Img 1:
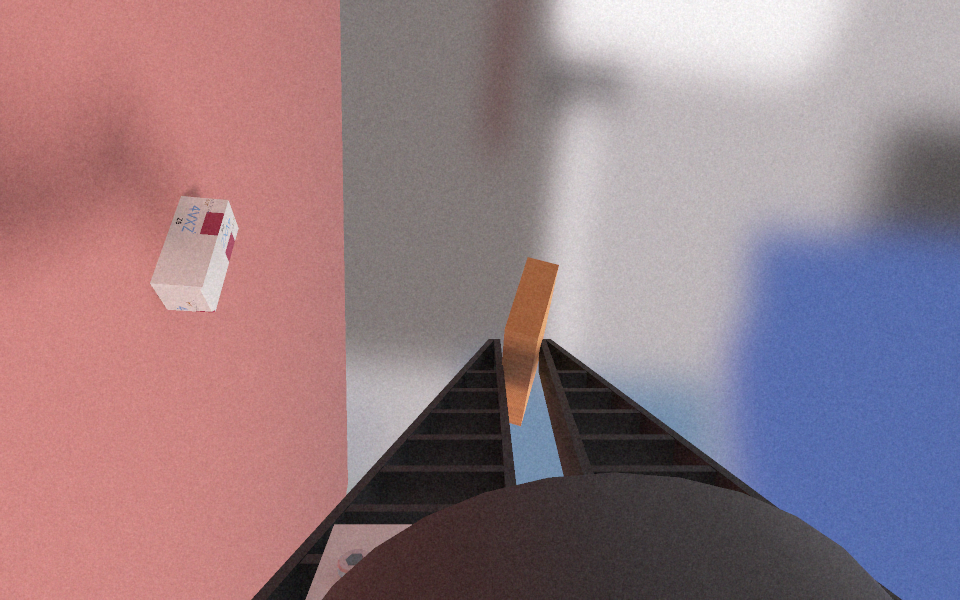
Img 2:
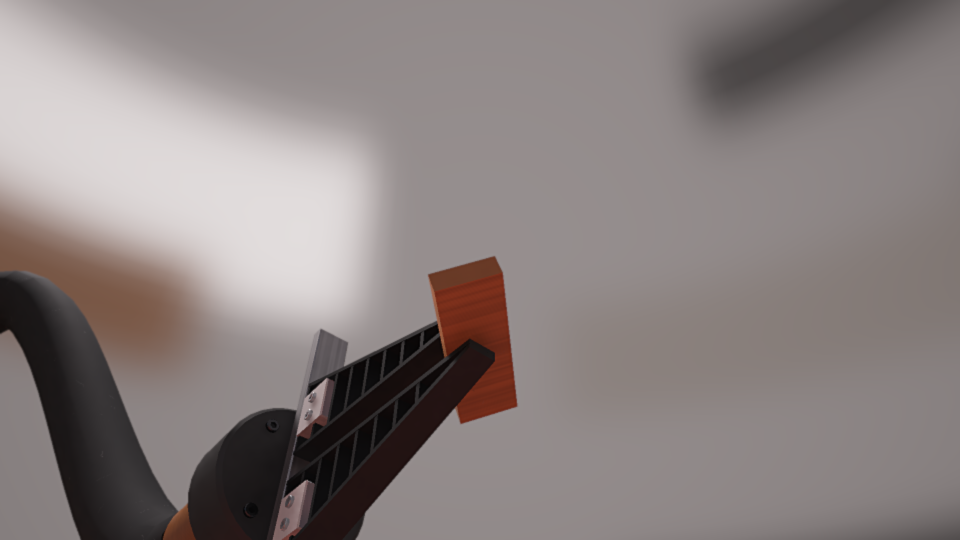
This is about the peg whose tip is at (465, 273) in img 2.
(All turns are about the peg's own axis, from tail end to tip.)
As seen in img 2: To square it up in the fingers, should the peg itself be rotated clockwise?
yes

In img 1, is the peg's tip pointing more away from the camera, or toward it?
away

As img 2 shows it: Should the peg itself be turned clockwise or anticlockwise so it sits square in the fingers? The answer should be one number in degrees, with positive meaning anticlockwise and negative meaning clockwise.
-17.0

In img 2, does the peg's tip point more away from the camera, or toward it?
toward
